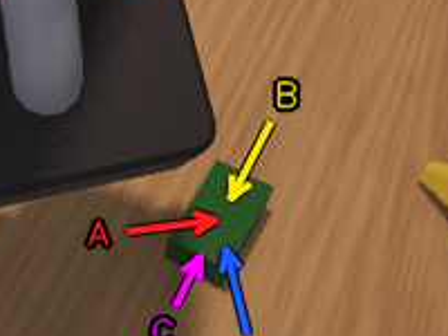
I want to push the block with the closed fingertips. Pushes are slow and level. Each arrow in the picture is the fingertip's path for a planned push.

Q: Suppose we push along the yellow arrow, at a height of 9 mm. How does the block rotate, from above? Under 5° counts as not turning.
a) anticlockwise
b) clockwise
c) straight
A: c
